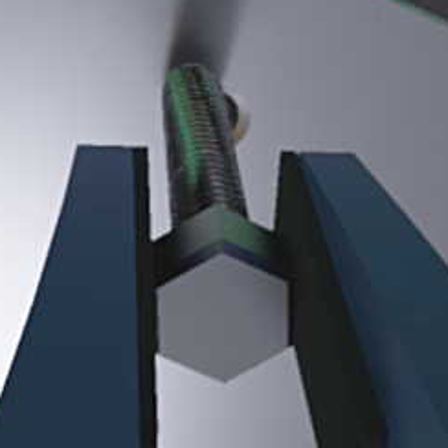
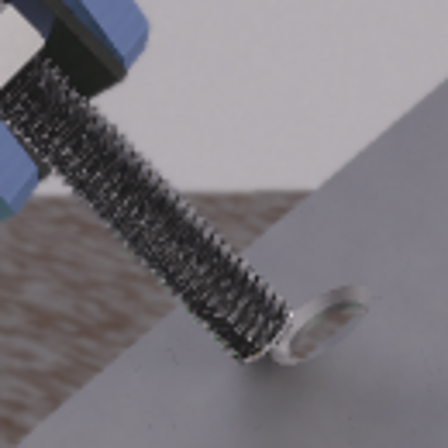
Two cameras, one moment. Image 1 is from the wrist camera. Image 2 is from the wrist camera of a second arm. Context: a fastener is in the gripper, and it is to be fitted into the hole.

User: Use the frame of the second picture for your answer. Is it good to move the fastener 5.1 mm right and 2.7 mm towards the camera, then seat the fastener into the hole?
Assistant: Not yet. Tilt the fastener's back end 8 degrees right and 7 degrees towards the camera, pivoting on its tip. Then make that move, and guide it straight in.
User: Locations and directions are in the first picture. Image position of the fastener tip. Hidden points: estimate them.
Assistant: [191, 91]
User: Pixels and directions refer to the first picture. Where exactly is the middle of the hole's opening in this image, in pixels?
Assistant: [206, 120]
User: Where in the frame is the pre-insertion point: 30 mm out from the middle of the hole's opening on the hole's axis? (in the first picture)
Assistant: [235, 305]
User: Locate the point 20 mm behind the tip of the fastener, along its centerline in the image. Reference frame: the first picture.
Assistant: [203, 172]
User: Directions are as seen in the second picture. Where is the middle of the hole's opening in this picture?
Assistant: [320, 323]
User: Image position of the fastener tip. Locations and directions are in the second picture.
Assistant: [266, 338]
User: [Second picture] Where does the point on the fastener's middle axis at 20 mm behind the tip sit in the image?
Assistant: [130, 197]
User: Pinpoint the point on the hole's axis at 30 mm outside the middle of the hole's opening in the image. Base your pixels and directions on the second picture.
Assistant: [154, 87]
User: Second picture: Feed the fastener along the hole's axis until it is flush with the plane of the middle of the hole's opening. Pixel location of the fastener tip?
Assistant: [271, 344]
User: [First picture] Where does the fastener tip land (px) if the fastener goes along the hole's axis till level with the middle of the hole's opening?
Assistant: [191, 87]
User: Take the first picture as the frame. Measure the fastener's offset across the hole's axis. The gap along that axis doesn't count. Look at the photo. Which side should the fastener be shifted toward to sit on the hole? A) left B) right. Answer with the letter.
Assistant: B
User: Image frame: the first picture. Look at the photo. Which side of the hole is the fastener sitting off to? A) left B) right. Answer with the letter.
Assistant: A
